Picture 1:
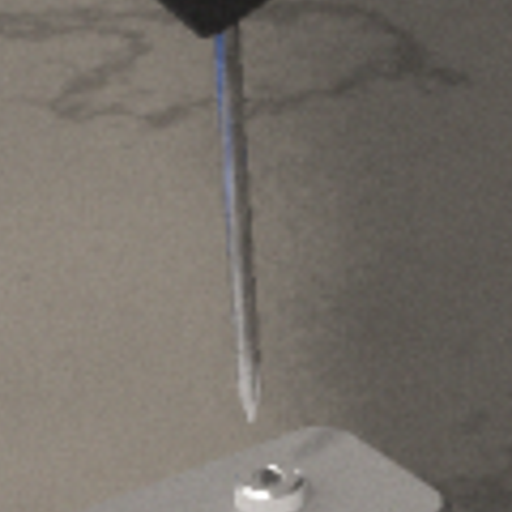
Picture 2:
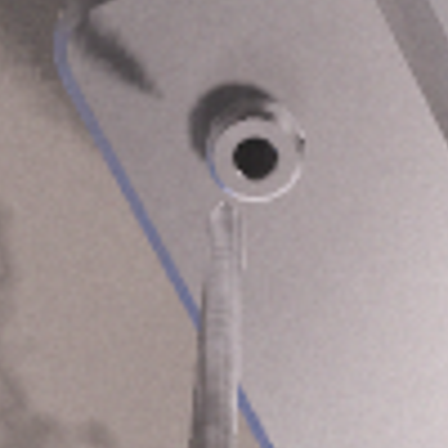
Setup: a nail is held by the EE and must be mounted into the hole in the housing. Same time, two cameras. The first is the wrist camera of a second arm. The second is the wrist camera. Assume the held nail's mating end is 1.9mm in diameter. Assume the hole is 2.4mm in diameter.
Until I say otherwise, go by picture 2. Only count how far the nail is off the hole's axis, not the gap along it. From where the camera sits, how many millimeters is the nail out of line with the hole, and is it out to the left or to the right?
1.5 mm, to the left
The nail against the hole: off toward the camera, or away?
away
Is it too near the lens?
No
